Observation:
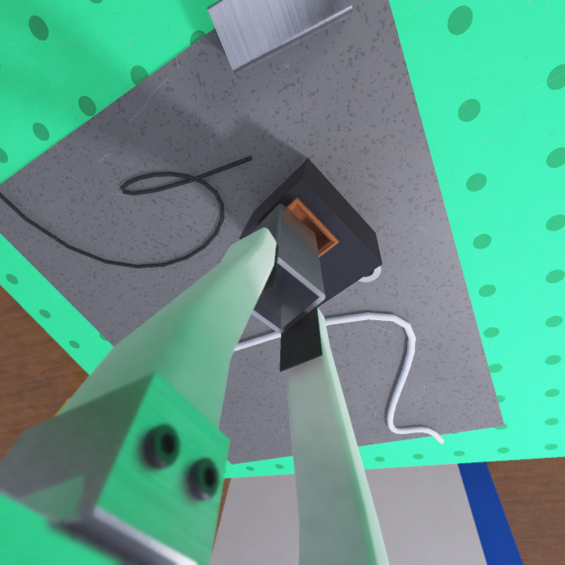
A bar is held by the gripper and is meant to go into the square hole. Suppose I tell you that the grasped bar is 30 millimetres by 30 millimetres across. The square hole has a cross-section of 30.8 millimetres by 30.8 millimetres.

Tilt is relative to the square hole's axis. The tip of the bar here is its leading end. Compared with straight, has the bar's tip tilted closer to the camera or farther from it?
Farther from the camera.
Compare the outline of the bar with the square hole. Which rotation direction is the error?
Counterclockwise
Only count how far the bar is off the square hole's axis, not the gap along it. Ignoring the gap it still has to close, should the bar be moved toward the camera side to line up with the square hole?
No
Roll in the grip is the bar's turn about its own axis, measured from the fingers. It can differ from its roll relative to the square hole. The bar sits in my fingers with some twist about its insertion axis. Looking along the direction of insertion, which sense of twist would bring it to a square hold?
Clockwise
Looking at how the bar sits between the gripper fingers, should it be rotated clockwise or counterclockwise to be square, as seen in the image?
Clockwise
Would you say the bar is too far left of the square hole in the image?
Yes
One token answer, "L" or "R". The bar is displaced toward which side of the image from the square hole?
L
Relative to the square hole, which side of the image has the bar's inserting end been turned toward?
Left
